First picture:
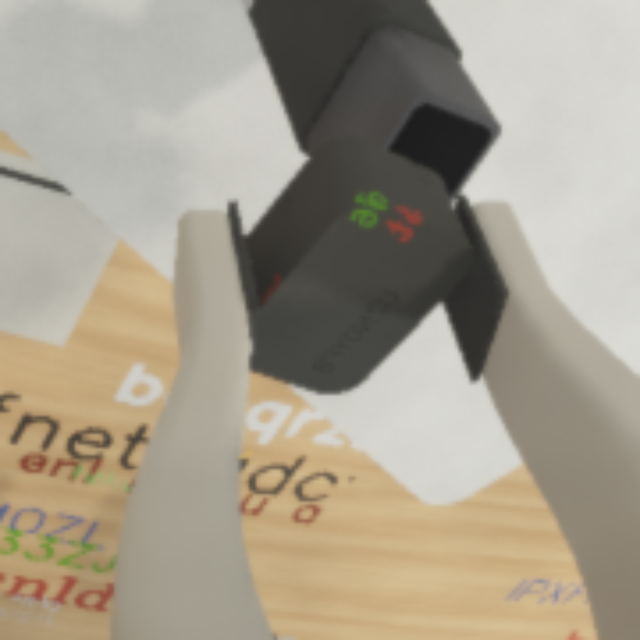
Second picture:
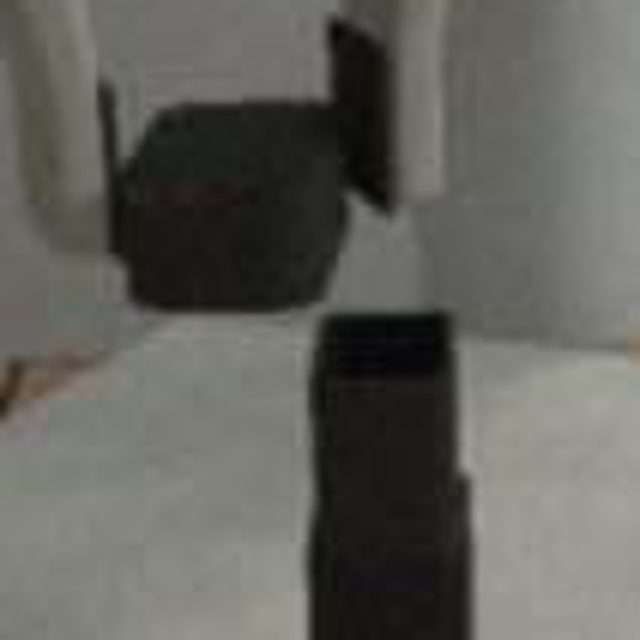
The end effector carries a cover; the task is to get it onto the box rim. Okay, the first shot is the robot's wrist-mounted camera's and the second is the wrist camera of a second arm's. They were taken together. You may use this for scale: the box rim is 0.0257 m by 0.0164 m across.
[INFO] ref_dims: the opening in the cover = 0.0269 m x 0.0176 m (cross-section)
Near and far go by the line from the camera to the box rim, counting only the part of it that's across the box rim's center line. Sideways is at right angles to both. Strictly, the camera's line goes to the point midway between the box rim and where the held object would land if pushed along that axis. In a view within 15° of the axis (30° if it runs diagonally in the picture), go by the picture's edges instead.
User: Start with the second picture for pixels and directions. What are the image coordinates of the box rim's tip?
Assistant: (384,345)

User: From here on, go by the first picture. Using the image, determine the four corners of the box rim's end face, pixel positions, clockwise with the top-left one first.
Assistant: (420,88), (507,124), (415,255), (328,226)

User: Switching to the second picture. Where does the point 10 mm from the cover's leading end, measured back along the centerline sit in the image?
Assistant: (237,176)

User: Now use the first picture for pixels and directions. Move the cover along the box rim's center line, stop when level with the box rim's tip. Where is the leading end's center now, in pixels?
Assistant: (310,182)

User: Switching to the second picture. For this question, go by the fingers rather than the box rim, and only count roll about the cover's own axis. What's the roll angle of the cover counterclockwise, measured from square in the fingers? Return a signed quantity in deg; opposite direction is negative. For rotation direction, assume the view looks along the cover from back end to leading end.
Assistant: -28

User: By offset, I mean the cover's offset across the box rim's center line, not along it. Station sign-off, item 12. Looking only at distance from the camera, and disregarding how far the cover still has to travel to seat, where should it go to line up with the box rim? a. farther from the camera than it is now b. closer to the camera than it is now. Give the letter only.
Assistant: a

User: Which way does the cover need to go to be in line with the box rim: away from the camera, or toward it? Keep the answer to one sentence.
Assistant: It needs to go away from the camera.

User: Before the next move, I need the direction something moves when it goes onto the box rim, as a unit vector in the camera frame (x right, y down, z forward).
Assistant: [0.06, 0.94, 0.35]

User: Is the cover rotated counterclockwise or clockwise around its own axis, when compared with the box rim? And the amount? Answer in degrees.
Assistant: 4° clockwise

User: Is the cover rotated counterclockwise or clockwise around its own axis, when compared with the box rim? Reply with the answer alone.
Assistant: clockwise

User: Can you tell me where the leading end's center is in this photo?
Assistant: (242,262)

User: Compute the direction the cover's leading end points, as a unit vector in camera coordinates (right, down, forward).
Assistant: [0.06, 0.92, 0.40]

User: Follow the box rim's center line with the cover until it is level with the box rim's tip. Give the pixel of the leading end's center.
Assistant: (249,369)

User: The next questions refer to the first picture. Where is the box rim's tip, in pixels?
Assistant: (418,176)

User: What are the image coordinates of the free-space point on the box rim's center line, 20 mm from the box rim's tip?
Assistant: (460,262)

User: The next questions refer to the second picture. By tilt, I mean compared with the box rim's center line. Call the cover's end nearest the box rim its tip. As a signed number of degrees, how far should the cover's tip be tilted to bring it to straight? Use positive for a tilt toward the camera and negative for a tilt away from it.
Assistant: +3°

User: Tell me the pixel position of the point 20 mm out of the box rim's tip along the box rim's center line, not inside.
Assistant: (378,176)

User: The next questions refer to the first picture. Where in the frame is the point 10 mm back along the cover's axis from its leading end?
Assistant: (344,286)

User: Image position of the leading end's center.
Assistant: (330,235)

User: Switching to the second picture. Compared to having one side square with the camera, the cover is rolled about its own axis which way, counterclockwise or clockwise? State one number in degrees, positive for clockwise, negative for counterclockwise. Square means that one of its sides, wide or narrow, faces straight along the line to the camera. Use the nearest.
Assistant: 10

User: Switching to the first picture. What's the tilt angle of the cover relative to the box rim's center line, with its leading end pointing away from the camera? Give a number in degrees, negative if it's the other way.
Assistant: -2
